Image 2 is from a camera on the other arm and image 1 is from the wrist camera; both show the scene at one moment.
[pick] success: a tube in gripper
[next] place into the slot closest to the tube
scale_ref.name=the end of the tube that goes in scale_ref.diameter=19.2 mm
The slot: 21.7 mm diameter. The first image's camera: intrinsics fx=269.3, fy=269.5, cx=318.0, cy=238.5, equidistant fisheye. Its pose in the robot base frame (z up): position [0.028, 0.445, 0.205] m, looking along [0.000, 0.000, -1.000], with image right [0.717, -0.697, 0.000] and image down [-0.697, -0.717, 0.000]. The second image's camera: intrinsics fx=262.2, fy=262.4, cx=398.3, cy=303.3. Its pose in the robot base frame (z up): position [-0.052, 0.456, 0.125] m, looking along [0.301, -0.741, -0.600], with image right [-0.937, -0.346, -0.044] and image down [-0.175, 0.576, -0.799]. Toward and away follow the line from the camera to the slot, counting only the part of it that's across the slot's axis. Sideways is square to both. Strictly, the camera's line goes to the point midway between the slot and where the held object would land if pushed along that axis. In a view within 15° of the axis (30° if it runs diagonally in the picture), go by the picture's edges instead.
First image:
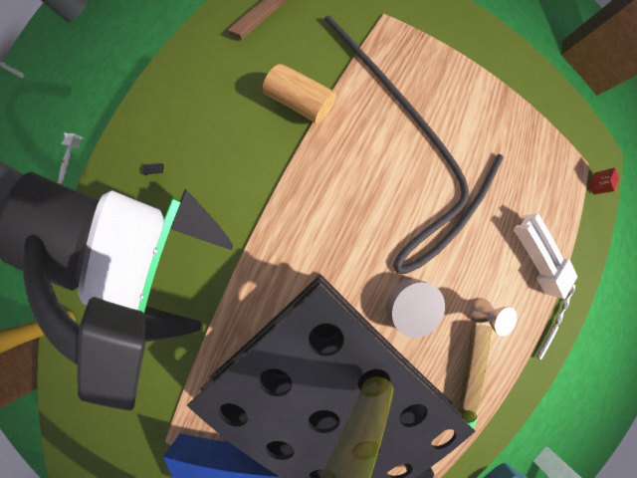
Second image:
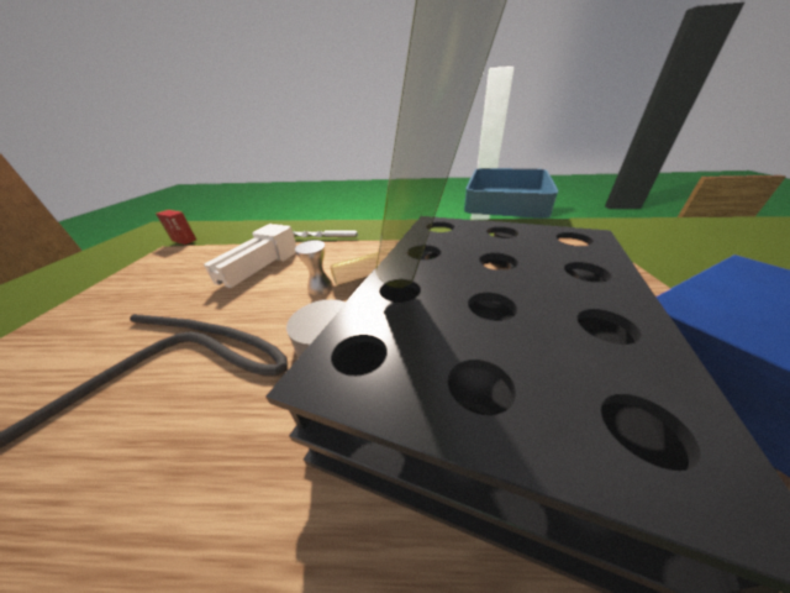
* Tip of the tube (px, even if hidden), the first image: (378, 388)
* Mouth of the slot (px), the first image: (374, 383)
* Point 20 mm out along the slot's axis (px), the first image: (380, 399)
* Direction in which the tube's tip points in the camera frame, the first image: [0.36, -0.06, 0.93]
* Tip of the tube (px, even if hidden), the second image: (395, 273)
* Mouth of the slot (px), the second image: (399, 290)
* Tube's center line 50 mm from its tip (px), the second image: (419, 172)
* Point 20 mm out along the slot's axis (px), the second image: (398, 254)
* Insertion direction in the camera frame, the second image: [0.04, 0.80, 0.60]
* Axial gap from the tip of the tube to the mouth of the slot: 10.2 mm
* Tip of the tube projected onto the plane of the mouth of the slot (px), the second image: (396, 290)
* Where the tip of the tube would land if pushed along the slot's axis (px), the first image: (375, 380)

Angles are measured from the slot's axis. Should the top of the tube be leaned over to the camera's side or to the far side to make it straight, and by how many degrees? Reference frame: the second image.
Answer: To the far side, 18 degrees.

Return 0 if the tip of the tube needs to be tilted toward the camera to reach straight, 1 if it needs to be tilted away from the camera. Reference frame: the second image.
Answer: 0

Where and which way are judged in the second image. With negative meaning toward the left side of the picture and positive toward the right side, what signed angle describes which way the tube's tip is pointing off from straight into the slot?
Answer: -12°

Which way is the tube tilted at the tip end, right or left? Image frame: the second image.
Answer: Left

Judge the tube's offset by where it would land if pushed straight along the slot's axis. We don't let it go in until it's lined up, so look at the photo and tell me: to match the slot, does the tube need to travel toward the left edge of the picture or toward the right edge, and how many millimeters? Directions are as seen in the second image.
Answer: Toward the right edge, 1.8 mm

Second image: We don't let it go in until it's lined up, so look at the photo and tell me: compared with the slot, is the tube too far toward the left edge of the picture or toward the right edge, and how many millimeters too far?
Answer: Toward the left edge, 1.8 mm

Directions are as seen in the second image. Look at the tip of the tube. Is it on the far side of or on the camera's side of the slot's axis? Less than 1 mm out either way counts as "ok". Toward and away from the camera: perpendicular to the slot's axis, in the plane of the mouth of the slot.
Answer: ok

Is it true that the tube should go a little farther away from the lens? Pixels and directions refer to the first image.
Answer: Yes

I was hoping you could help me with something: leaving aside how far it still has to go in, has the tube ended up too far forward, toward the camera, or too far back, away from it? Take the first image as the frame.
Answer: forward
